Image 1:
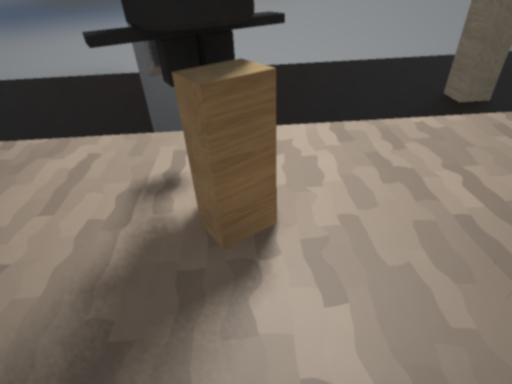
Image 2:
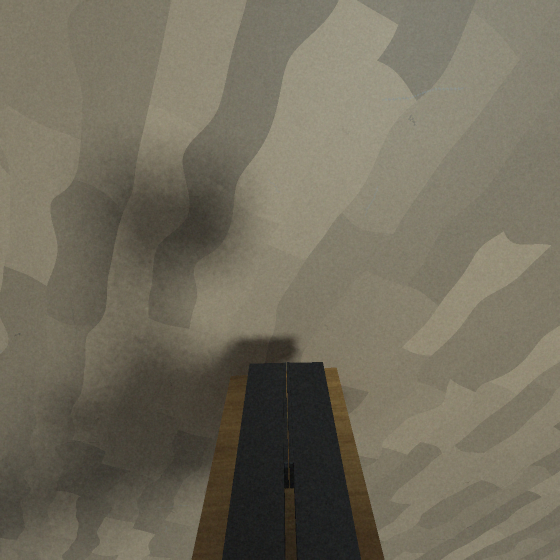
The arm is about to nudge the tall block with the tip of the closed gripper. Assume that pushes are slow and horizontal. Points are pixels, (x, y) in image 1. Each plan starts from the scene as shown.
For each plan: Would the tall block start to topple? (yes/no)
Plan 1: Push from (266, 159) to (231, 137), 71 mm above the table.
yes
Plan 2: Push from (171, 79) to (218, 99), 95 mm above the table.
yes
